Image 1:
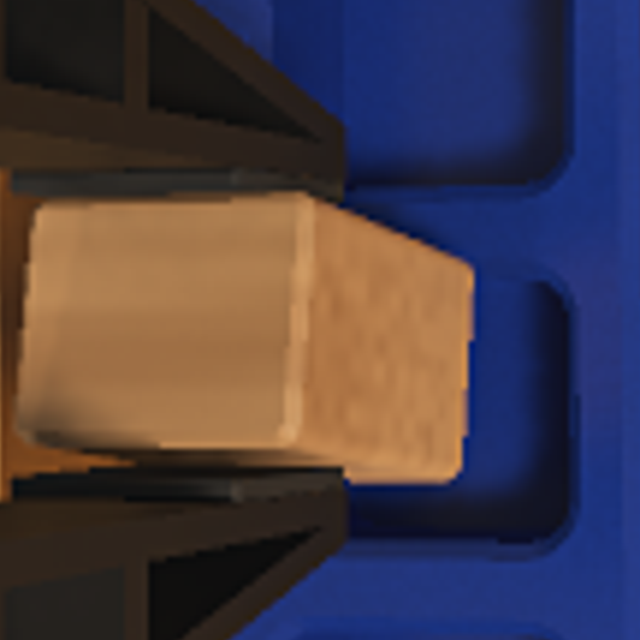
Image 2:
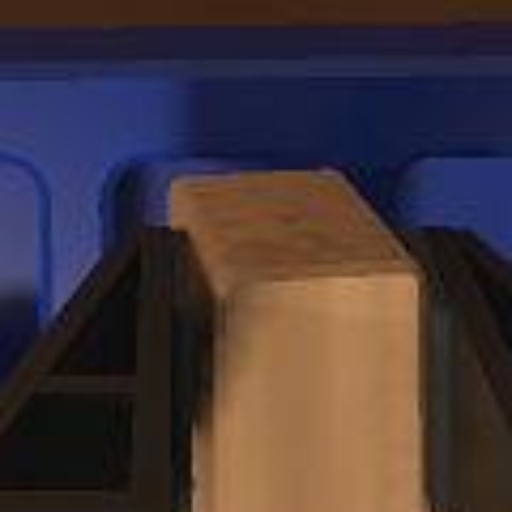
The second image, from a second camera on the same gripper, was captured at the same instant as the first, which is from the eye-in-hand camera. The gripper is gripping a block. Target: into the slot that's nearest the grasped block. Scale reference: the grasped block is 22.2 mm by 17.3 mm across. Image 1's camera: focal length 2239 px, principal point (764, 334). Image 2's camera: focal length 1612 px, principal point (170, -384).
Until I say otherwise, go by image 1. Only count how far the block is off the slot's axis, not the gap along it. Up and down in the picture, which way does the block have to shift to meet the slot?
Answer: Down
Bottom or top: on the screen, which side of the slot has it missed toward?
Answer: top
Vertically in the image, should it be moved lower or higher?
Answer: Lower
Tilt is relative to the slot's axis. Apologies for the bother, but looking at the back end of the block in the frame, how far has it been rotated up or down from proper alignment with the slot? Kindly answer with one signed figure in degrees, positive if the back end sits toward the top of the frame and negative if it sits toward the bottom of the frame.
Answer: +9°
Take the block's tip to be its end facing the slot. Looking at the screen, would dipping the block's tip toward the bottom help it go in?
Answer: No
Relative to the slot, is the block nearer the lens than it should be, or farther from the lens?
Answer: Farther
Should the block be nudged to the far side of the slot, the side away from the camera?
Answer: No
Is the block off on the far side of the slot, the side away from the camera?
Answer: Yes
